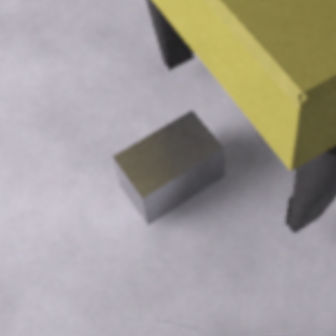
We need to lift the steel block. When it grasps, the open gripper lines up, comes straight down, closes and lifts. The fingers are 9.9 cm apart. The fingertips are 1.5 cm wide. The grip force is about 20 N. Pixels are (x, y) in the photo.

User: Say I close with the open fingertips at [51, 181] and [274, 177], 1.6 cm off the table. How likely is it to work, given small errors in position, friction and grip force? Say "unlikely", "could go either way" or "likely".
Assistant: could go either way
